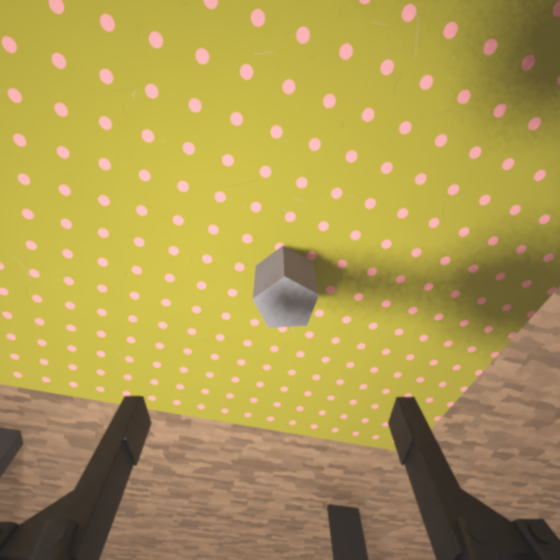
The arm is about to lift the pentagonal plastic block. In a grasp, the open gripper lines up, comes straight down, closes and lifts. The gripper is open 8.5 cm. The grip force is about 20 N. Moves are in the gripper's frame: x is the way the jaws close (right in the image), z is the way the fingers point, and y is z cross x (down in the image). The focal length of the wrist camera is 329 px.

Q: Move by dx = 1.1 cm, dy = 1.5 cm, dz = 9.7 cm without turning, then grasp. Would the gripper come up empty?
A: No.
